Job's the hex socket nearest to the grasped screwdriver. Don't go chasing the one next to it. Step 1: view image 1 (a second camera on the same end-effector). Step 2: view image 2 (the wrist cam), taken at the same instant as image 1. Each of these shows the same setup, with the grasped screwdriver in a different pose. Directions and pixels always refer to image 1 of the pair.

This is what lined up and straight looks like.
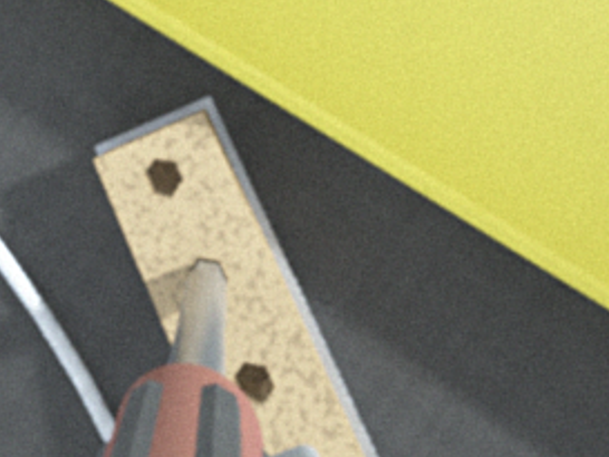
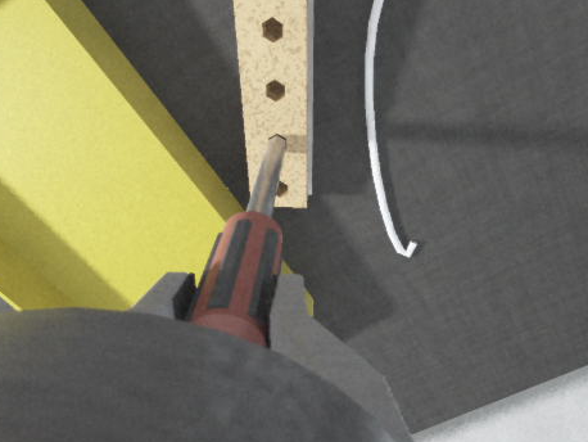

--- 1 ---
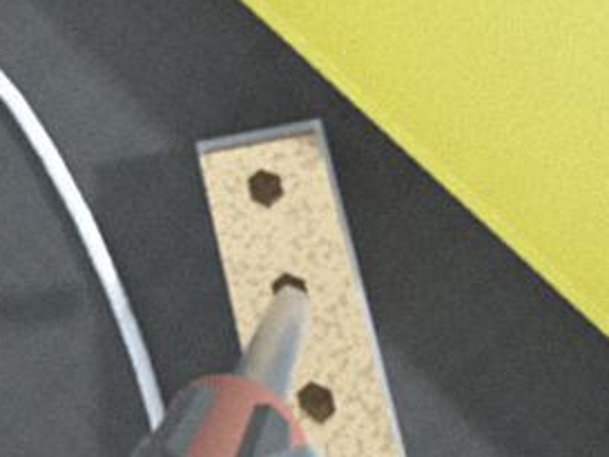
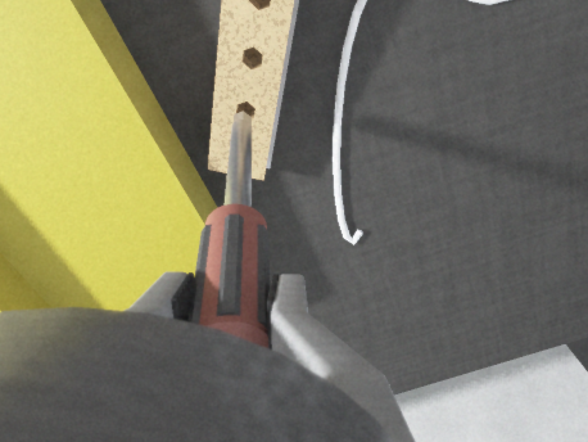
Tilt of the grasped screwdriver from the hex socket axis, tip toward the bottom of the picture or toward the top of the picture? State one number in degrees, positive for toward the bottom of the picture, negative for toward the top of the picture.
+2
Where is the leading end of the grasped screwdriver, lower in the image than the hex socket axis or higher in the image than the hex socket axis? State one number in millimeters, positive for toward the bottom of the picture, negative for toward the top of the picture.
0
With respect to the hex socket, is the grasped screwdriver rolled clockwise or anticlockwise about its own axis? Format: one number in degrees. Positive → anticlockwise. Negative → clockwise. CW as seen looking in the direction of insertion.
+1
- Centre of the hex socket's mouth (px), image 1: (289, 293)
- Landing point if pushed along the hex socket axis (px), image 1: (290, 292)

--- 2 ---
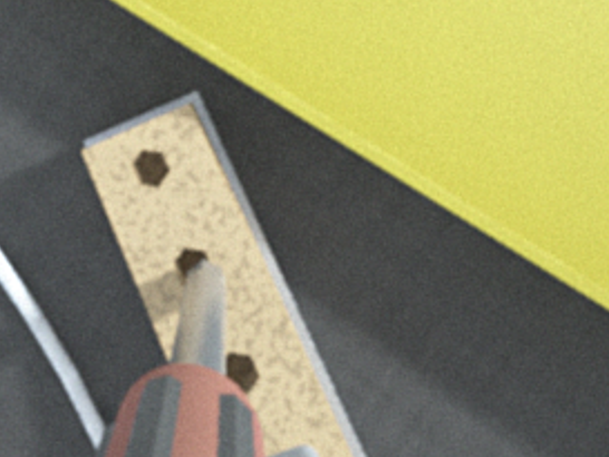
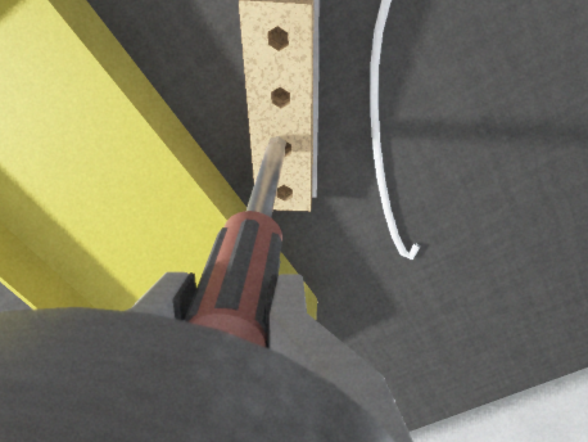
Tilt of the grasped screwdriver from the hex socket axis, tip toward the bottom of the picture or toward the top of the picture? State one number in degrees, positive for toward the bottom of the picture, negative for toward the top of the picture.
-2
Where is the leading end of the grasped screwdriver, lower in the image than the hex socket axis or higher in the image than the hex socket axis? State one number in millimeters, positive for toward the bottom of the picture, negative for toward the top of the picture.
+2
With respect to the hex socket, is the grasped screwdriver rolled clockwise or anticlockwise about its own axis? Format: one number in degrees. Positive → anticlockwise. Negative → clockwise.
-14
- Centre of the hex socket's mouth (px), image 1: (193, 267)
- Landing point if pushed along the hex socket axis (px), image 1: (207, 277)

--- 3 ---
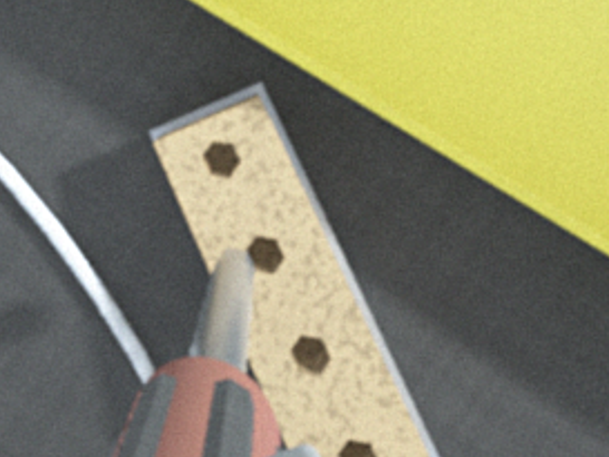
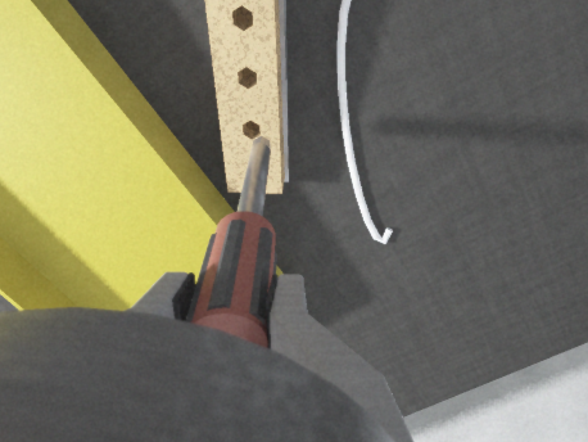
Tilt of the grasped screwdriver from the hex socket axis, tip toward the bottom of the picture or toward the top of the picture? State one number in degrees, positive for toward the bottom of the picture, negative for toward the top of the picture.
-2
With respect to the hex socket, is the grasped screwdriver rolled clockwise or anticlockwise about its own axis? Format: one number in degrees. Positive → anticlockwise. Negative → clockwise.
0
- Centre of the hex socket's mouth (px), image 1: (264, 255)
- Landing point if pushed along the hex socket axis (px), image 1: (234, 254)

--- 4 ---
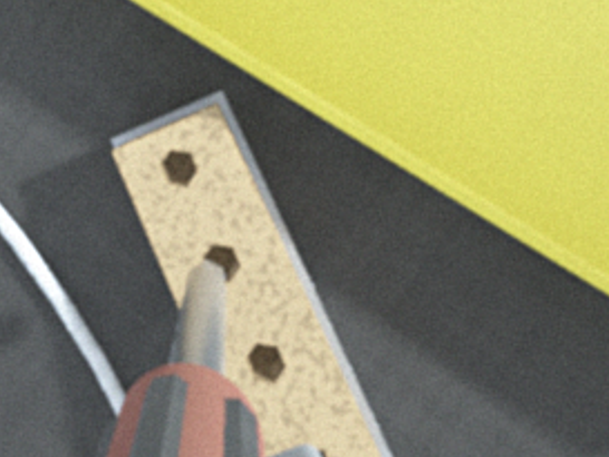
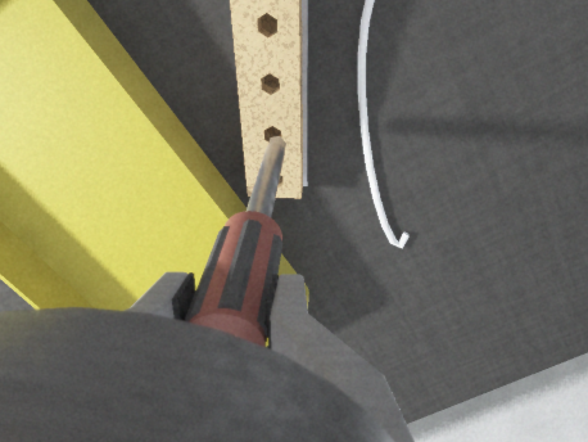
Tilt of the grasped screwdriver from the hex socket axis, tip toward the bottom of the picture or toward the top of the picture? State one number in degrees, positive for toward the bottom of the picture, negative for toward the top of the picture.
0
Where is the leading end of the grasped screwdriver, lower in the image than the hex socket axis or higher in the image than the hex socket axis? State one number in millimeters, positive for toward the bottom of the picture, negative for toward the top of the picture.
+1
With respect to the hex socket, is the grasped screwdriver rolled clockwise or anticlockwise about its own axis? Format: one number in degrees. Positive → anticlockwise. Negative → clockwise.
-18
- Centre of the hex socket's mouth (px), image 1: (221, 263)
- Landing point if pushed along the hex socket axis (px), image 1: (208, 267)
